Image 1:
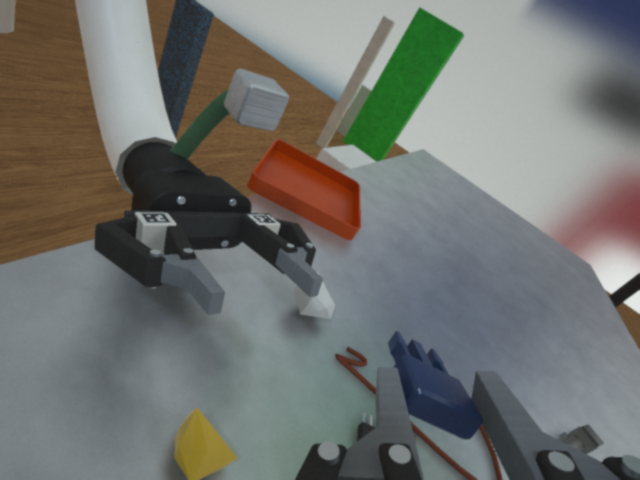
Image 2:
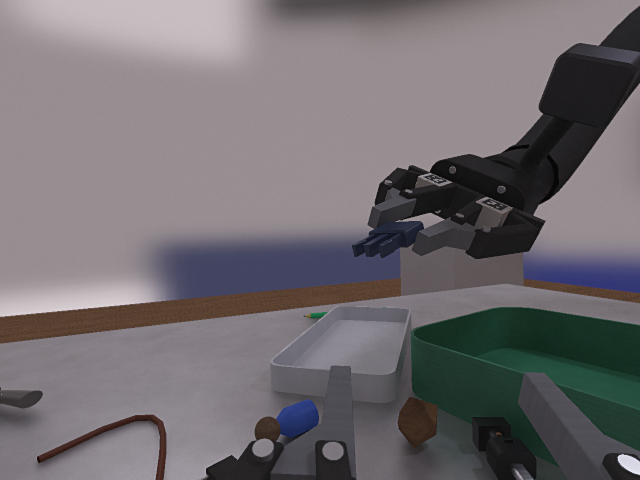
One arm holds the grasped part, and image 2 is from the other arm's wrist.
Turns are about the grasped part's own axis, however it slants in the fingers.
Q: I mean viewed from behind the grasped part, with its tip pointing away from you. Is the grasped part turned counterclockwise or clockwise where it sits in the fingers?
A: clockwise
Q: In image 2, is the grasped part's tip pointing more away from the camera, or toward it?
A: toward
